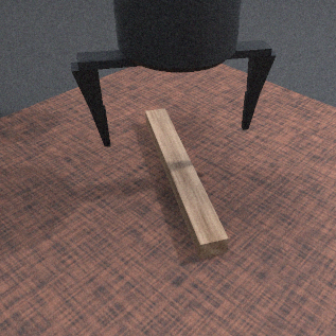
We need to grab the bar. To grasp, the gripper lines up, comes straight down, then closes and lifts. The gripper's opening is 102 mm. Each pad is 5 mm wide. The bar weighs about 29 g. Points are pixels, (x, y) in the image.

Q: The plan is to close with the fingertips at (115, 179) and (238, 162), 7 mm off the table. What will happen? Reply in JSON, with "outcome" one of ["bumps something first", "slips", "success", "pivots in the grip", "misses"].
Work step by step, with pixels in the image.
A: Way in: clear.
The fingers overlap it by 7 mm from their tips.
Width at the pads: 19 mm
Once gripped, the pads press on it head-on.
Weight: about 29 g
Center of mass: (179, 170), 1 mm horizontally from the middle of where it's gripped
The pads can hold that.
Answer: {"outcome": "success"}
